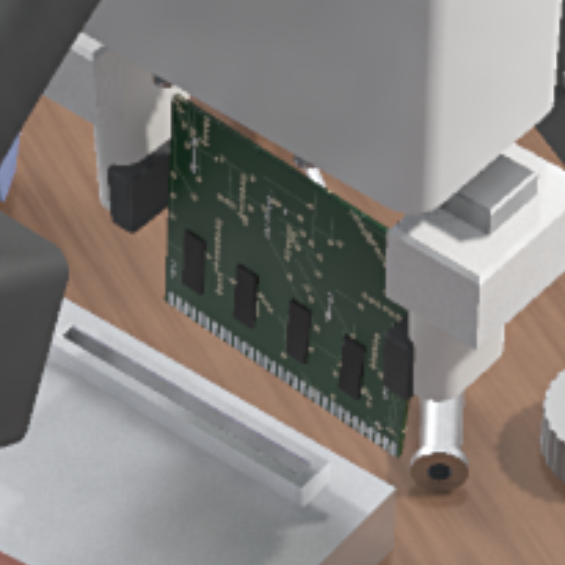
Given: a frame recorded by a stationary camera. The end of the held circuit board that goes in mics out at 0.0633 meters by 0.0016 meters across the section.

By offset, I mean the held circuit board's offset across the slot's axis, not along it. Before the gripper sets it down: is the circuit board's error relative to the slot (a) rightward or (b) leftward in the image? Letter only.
a
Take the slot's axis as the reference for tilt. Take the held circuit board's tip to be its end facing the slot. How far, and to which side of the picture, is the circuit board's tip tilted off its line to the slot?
4° to the left
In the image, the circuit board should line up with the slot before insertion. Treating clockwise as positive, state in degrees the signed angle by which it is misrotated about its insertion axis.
+2°
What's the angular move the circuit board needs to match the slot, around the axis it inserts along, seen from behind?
2 degrees counterclockwise
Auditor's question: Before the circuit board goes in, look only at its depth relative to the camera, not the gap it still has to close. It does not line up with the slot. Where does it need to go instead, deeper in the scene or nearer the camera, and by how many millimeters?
Deeper in the scene, 6.6 mm
